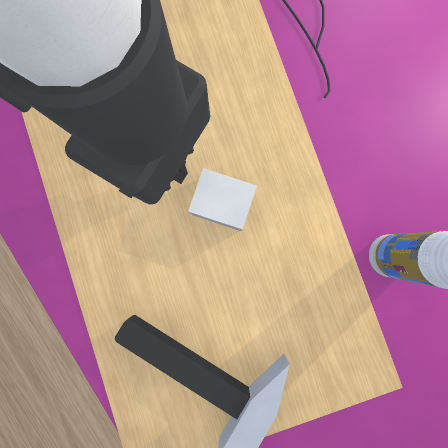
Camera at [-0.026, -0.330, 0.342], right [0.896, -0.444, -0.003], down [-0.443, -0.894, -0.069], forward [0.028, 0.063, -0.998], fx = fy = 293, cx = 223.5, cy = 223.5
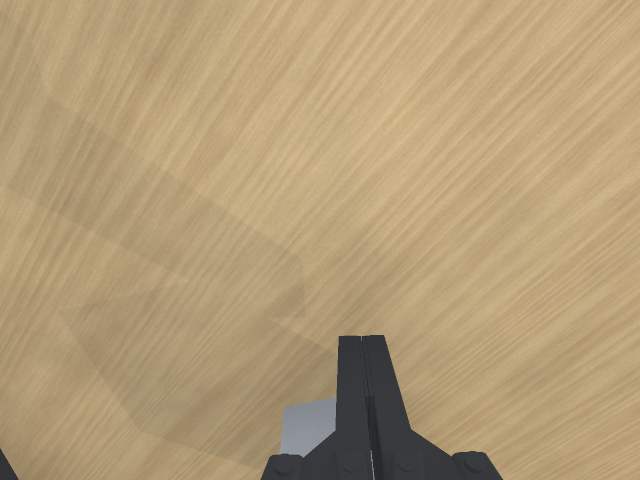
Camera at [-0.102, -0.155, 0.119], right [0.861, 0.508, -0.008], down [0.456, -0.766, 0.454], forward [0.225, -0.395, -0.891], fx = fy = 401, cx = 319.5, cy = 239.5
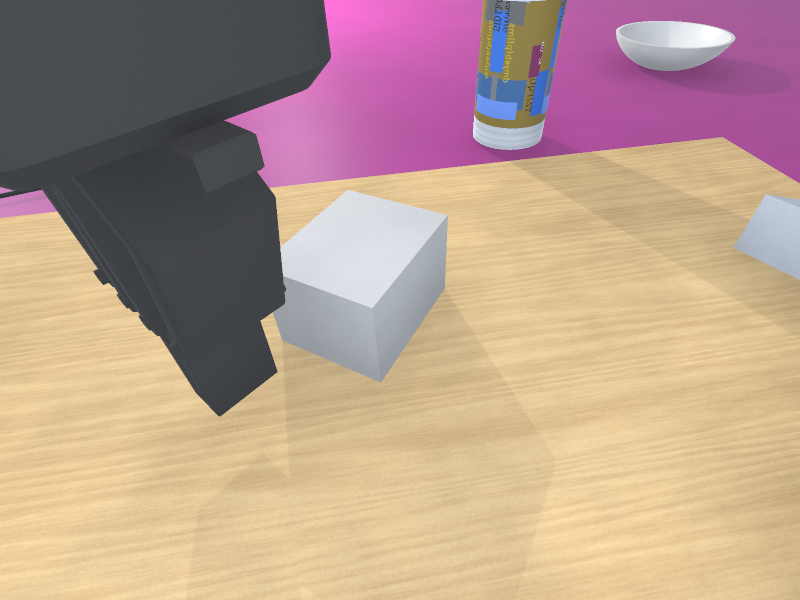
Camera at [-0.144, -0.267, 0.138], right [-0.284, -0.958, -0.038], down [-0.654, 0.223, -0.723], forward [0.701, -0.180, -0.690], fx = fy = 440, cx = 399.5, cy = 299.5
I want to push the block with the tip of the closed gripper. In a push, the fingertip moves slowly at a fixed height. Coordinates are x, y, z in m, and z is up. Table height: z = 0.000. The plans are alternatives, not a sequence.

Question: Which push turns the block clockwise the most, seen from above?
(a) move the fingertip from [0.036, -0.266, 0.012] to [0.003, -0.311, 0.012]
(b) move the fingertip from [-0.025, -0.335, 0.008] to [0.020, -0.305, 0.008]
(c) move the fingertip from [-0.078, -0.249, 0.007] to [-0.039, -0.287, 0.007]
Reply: (a)

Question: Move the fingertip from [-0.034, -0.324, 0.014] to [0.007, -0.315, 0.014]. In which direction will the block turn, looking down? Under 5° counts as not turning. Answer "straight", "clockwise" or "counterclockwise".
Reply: counterclockwise
